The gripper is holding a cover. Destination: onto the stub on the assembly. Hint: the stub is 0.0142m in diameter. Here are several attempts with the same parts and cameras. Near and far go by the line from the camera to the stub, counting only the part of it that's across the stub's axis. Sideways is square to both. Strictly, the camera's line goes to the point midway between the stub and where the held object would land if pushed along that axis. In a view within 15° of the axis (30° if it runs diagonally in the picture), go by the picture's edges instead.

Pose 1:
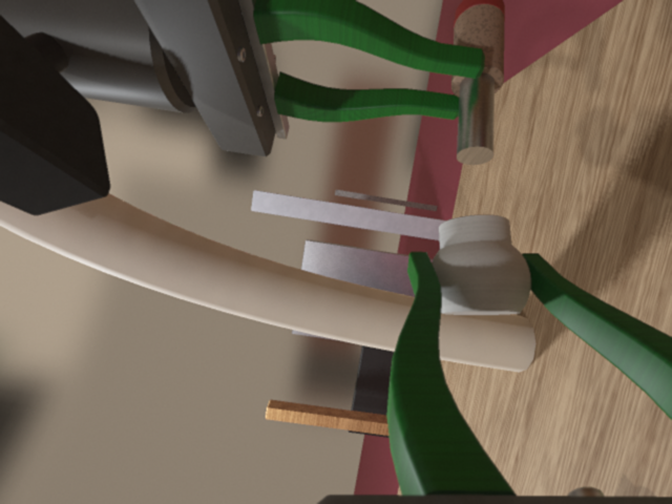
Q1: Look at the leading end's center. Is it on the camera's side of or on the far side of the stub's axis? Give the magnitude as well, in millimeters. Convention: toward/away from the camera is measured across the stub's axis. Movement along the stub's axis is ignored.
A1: 2 mm to the camera's side

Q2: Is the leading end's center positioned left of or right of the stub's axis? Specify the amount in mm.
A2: 0 mm

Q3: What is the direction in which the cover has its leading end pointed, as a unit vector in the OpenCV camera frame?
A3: [0.01, -0.97, 0.23]

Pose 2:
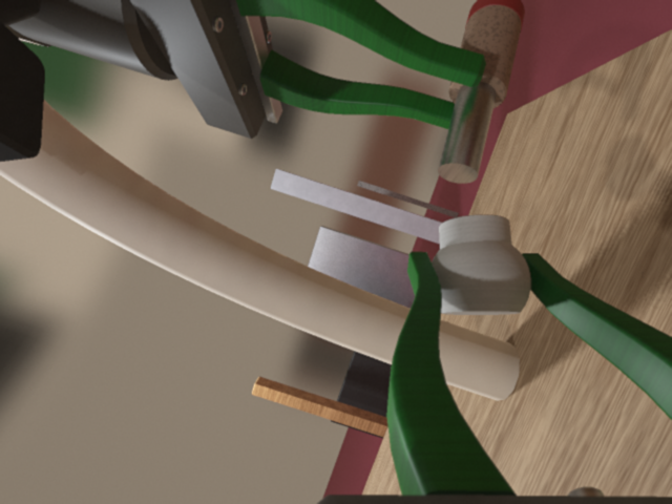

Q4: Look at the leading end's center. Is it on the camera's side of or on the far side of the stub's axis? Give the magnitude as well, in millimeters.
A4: 12 mm to the far side

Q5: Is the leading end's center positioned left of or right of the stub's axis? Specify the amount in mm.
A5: 10 mm right

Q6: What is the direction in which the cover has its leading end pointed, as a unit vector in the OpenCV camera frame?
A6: [0.01, -0.97, 0.23]

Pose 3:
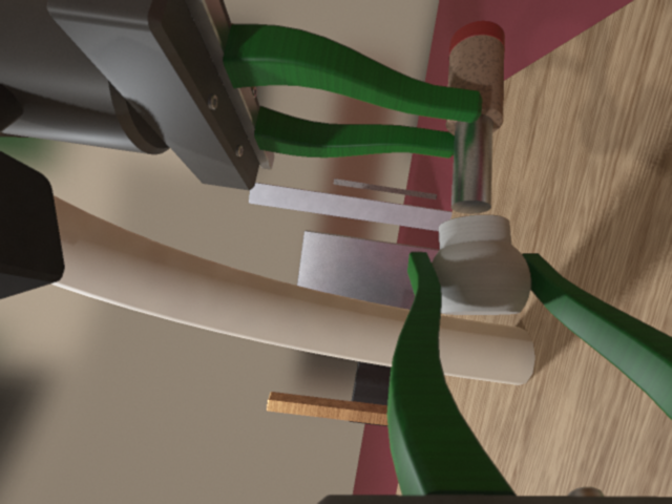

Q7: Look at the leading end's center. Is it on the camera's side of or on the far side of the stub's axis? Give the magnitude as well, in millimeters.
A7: 4 mm to the far side

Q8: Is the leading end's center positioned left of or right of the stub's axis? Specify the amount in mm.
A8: 1 mm right

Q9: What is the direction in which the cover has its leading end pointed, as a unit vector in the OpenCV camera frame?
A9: [0.01, -0.97, 0.23]

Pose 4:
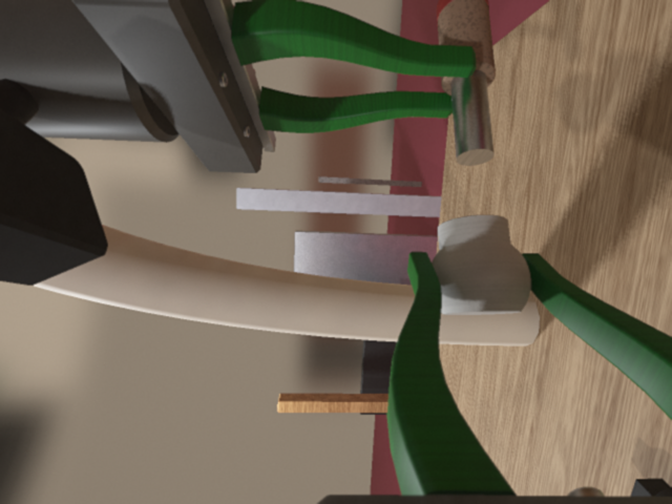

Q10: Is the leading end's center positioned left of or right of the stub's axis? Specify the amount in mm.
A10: 3 mm left

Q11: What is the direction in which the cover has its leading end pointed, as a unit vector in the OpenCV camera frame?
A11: [-0.02, -0.97, 0.23]

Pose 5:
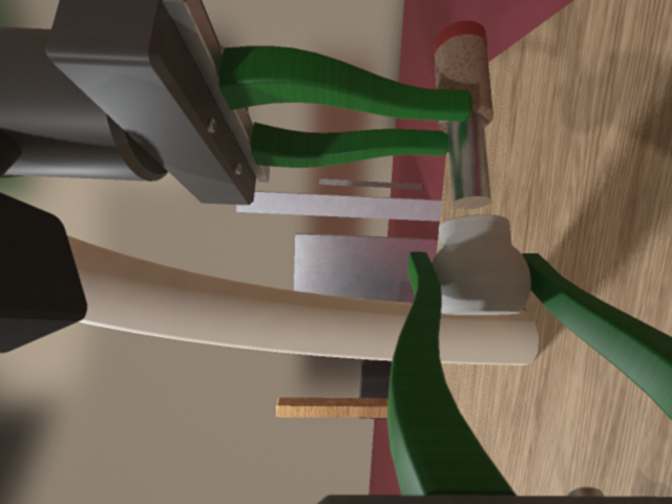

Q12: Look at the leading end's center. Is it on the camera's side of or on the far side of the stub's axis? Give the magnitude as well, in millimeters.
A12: 0 mm

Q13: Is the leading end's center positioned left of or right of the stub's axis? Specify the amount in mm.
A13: 0 mm

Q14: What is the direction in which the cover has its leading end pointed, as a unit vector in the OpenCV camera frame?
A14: [0.01, -0.97, 0.23]

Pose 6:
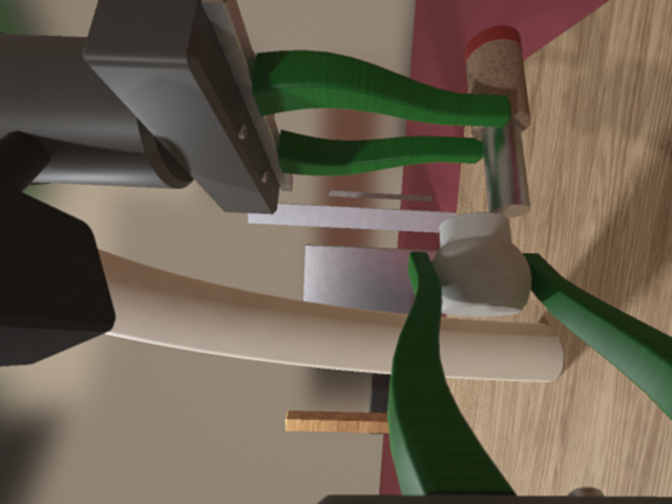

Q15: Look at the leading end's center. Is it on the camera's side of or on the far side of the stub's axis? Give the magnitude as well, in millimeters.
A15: 1 mm to the far side

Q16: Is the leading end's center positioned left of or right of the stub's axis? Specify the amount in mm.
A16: 13 mm left

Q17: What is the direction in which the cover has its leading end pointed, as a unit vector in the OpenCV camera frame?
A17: [0.04, -0.95, 0.31]

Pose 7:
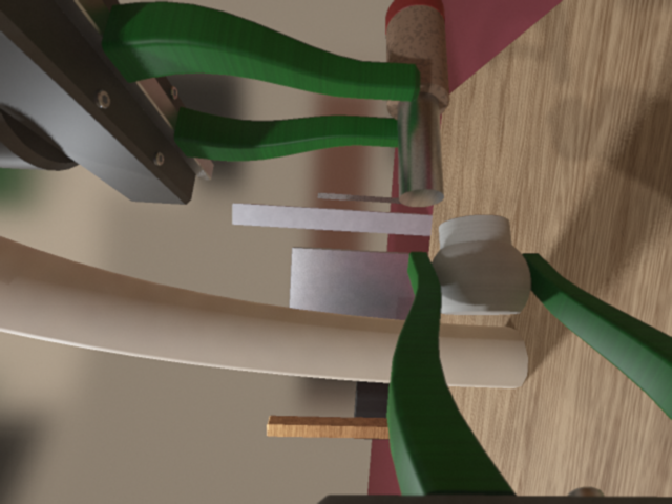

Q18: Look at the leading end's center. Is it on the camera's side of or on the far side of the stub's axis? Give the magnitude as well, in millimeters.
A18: 28 mm to the far side

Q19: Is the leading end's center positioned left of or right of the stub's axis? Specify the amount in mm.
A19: 17 mm right

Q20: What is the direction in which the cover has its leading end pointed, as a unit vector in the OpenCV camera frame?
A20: [0.01, -0.97, 0.23]

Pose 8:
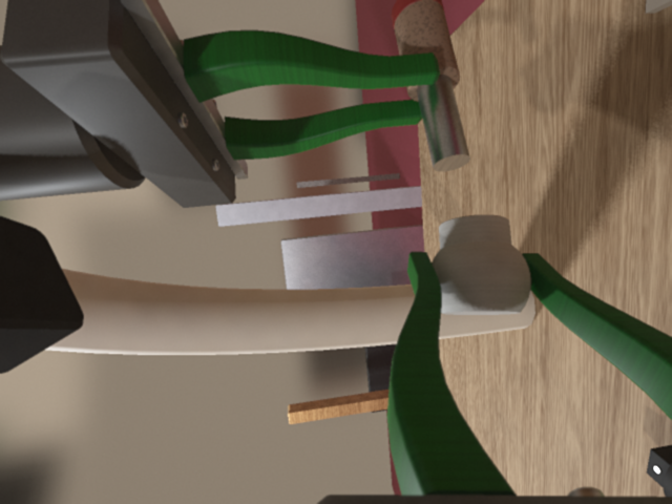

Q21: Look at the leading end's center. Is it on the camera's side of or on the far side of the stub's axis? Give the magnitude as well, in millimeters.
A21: 3 mm to the far side

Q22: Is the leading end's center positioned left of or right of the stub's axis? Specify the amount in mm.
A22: 3 mm right

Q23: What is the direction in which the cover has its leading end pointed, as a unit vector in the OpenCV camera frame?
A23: [0.01, -0.97, 0.23]
